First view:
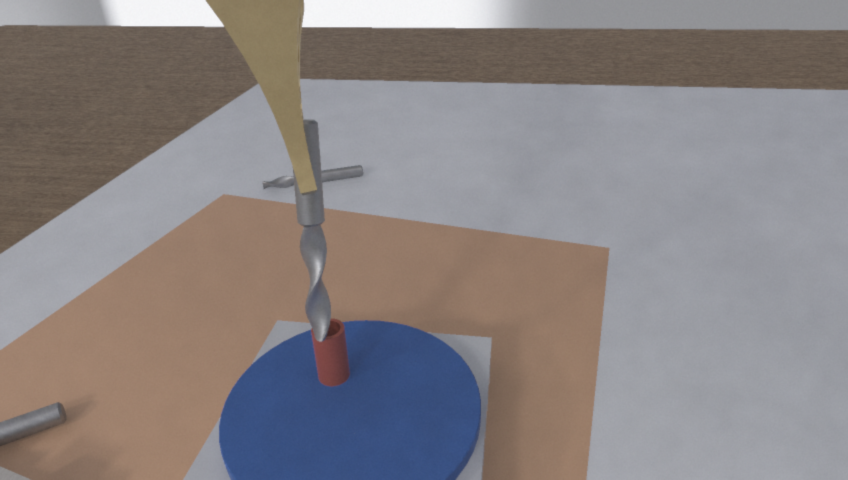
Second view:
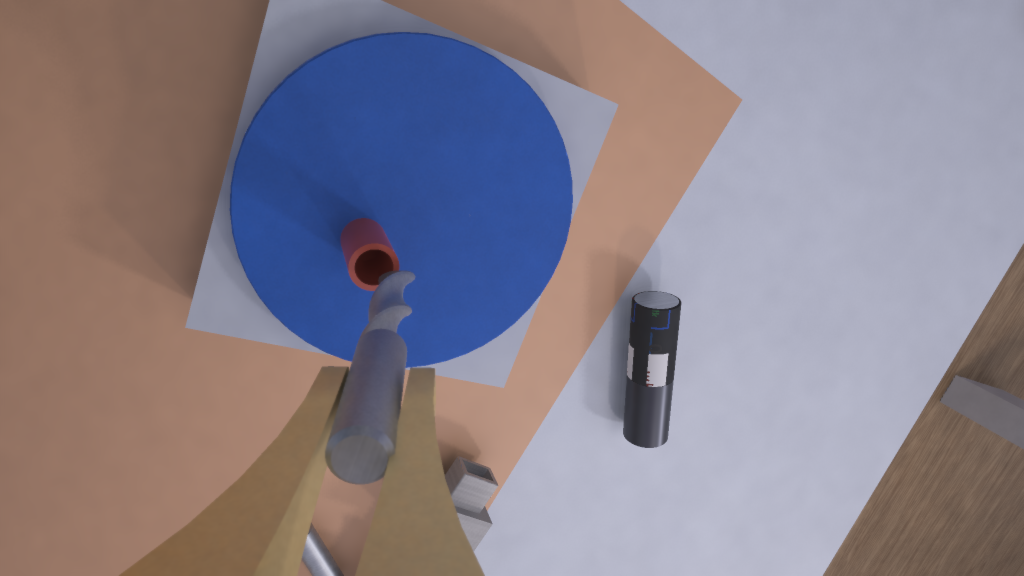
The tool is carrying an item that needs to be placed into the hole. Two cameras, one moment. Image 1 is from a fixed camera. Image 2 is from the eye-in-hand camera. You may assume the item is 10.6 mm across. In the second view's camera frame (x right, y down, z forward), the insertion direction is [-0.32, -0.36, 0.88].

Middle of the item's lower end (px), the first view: [320, 335]
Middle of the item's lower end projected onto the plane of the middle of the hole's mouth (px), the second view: [396, 276]
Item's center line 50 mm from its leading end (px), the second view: [381, 352]
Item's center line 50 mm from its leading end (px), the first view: [311, 221]
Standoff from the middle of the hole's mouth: 1 mm
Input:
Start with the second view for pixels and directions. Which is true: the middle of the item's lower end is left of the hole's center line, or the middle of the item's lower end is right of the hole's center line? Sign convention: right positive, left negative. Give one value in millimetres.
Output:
+5
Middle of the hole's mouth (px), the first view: [327, 328]
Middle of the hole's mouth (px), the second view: [374, 267]
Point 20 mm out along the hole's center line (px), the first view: [322, 290]
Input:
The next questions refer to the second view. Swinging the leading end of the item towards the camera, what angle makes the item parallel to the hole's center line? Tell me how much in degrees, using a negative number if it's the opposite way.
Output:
+7
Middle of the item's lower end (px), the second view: [396, 278]
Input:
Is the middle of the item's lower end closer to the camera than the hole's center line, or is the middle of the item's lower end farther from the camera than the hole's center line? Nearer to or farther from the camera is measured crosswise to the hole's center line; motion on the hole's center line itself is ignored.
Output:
Farther
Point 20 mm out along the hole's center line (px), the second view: [384, 293]
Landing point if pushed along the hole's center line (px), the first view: [320, 338]
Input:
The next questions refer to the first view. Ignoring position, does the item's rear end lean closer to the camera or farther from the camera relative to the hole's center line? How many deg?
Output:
Farther, 12°
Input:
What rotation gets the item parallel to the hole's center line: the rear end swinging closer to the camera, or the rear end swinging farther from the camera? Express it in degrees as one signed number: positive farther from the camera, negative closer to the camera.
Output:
-12
